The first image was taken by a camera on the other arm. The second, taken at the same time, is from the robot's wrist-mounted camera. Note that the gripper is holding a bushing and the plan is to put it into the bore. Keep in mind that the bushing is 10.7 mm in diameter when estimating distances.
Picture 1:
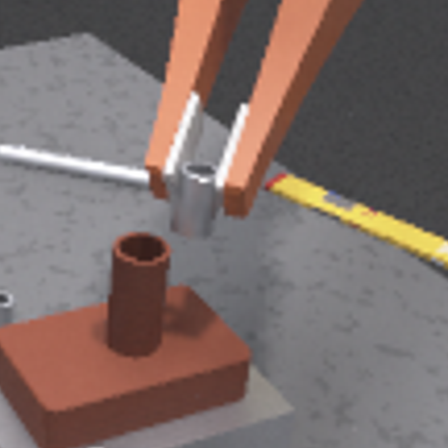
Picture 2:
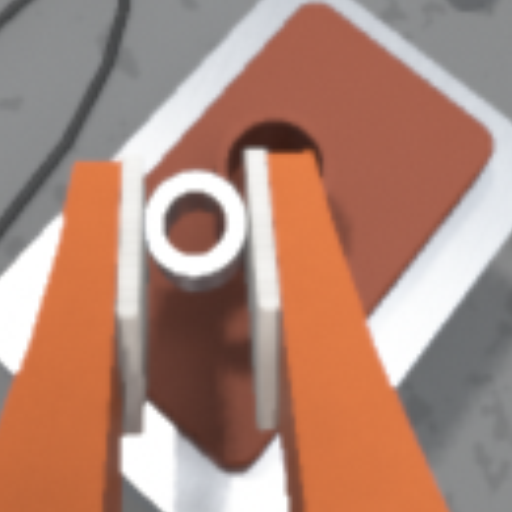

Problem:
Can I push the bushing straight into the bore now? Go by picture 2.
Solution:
Not yet. Swing the bushing's back end 6° farther from the camera, pivoting on its leading end. Move the bushing 8.2 mm right and 10.4 mm farther from the camera. Then push it straight in.
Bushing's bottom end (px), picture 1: x=191, y=229
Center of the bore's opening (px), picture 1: x=142, y=247
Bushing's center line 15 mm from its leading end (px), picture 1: x=200, y=173
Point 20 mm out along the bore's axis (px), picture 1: x=149, y=176
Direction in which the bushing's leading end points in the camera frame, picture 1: [-0.15, 0.89, 0.44]
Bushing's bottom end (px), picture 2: x=198, y=242
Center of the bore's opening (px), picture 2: x=275, y=166
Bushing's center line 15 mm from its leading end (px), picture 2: x=195, y=224
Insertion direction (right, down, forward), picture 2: [-0.07, 0.45, 0.89]
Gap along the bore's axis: 2.8 mm
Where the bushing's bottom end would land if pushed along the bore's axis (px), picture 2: x=199, y=248
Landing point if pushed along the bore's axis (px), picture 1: x=189, y=238

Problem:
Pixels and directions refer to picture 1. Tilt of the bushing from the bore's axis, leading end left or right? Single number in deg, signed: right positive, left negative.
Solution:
-3

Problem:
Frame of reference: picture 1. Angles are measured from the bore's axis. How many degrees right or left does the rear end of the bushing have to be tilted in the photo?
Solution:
3° left.
